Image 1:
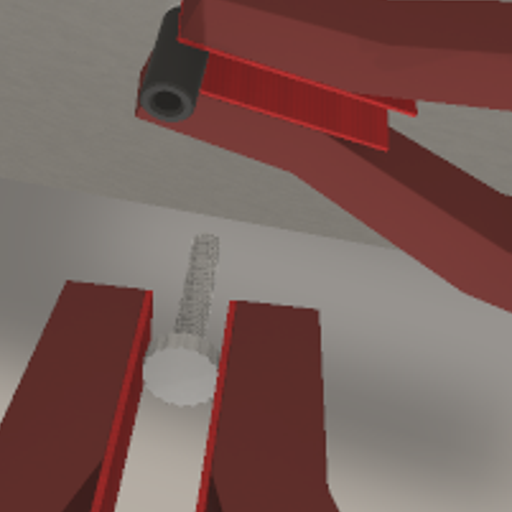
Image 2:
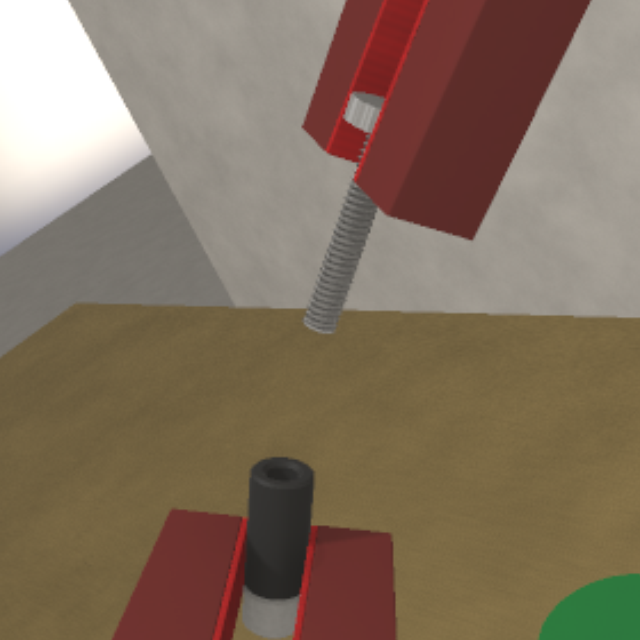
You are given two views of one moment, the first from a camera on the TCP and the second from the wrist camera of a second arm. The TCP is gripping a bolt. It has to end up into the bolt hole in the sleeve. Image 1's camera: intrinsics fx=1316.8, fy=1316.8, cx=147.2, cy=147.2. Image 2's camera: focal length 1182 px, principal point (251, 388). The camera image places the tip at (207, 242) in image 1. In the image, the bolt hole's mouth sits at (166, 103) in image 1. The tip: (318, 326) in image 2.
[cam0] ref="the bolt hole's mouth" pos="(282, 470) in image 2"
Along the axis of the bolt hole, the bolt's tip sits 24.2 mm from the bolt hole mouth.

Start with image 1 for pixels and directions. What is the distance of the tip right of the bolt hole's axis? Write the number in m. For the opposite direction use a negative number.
0.0104
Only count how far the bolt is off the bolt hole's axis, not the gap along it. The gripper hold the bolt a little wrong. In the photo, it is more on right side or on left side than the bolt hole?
Right side
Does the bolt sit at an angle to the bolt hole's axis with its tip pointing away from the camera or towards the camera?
Away
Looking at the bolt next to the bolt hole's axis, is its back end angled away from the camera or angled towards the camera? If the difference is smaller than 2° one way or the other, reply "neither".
Towards
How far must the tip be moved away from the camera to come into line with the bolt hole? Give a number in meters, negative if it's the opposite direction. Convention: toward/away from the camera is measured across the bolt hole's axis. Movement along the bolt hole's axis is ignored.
0.0017
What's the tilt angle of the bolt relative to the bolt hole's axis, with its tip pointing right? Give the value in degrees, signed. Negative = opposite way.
-1
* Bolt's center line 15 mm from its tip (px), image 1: (192, 316)
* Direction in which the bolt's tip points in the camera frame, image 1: [0.16, -0.56, 0.82]
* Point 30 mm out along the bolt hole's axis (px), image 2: (297, 249)
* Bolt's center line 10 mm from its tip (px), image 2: (346, 245)
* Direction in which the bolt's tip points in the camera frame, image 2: [-0.29, 0.87, 0.39]
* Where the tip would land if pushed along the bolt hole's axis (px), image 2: (304, 511)
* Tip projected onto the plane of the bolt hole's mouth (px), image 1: (237, 114)
